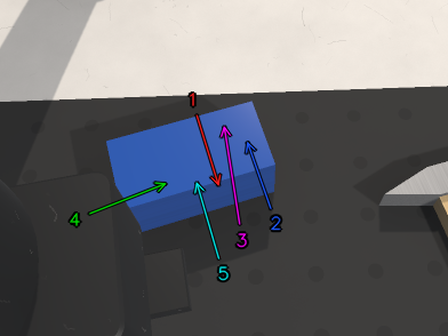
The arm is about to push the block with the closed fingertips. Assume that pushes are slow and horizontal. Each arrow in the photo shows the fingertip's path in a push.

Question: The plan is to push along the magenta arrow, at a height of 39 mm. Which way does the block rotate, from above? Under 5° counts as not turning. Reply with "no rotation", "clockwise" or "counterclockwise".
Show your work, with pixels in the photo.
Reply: The push goes from (239, 224) to (224, 127).
In the photo, it goes mostly up.
The center of mass is at (194, 167). Projected to the push's height, it's at (190, 155).
The push's line passes right of the center of mass.
Pushing up, right of the center of mass, turns it counterclockwise.
Answer: counterclockwise
